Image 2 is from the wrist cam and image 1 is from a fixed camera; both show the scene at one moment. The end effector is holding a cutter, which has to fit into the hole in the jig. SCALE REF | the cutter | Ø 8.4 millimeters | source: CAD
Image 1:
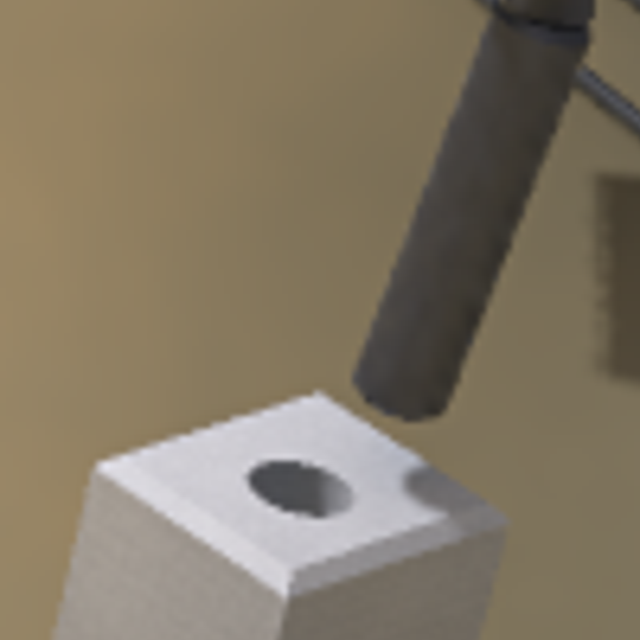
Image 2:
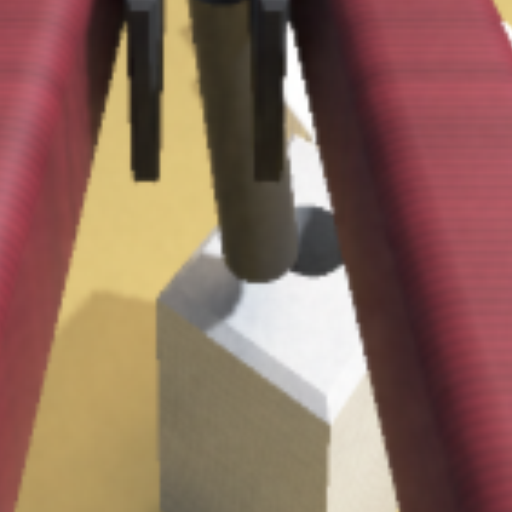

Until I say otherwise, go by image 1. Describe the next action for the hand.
Tilt the cutter's back end 6 deg to the left, pivoting on its lower end. Move the cutter 5.9 mm to the left and 7.1 mm toward the viewer. Then push it straight in.
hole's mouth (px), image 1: (300, 488)
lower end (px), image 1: (396, 399)
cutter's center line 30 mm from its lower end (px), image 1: (511, 102)
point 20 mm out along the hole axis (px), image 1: (350, 285)
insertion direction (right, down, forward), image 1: [-0.10, 0.88, 0.46]
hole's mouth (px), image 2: (310, 240)
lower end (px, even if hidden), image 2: (261, 253)
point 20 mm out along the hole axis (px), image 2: (315, 107)
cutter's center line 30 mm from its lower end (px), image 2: (234, 37)
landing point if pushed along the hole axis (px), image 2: (260, 298)
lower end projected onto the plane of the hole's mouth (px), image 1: (379, 467)
